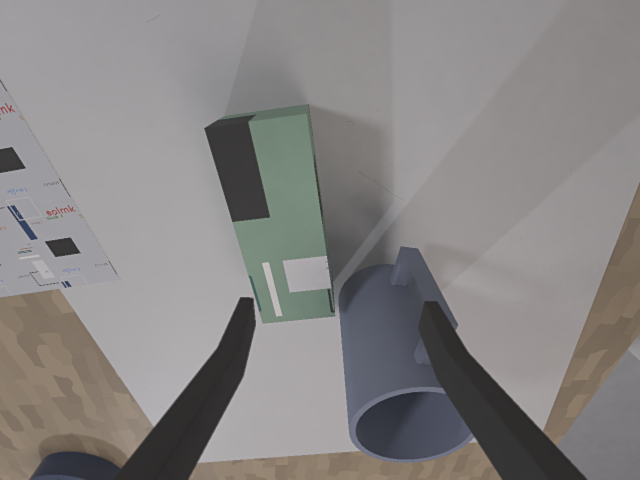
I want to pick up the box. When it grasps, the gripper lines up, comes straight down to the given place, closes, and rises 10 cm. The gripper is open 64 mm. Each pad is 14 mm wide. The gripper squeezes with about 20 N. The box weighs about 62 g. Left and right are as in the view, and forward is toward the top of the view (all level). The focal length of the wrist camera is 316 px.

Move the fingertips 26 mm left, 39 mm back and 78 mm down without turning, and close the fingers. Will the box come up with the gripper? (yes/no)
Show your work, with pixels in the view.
Open fingertips: (242, 274) and (339, 276)
Their height above the table: 29 mm
Way in: clear.
The fingers overlap it by 8 mm from their tips.
Width at the pads: 52 mm
Once gripped, the pads press on it about 10° from head-on.
Weight: about 62 g
Center of mass: (283, 223), 34 mm horizontally from the middle of where it's gripped
The pads can hold that.
Answer: yes
